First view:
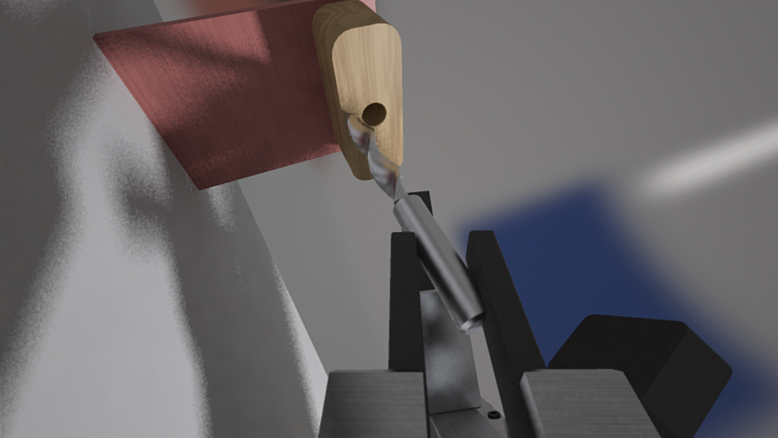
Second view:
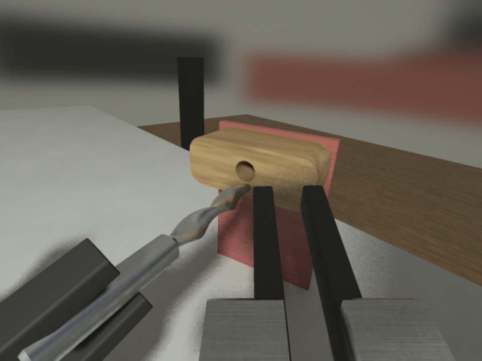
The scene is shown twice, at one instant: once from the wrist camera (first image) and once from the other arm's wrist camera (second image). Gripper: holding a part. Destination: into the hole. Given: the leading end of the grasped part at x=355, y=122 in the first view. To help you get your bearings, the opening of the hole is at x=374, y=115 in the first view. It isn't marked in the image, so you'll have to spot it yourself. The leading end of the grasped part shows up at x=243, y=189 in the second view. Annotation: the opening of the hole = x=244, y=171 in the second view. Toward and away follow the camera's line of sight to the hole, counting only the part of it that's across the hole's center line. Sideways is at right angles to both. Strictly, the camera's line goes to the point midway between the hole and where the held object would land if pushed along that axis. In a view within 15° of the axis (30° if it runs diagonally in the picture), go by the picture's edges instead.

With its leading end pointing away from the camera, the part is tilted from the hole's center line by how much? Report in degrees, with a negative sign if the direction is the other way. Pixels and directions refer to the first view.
0

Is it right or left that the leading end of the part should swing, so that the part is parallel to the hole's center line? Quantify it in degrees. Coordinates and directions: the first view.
0°

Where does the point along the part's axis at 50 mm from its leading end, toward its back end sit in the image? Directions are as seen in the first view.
x=395, y=187

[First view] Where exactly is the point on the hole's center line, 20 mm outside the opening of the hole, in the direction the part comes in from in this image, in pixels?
x=389, y=136

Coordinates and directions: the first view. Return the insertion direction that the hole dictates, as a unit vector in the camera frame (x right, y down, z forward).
[-0.37, -0.69, 0.62]

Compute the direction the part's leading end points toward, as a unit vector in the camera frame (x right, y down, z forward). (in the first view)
[-0.37, -0.69, 0.62]

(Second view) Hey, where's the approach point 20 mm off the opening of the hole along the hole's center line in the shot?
x=226, y=184

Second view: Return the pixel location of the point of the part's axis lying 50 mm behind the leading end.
x=186, y=232

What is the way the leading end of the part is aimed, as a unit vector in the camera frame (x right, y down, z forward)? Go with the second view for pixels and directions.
[0.47, -0.32, 0.82]

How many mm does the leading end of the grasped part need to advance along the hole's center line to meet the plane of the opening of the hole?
2 mm

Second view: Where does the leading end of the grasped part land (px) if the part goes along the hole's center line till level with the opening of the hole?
x=244, y=188

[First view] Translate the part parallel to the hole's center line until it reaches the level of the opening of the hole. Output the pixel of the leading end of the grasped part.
x=354, y=120
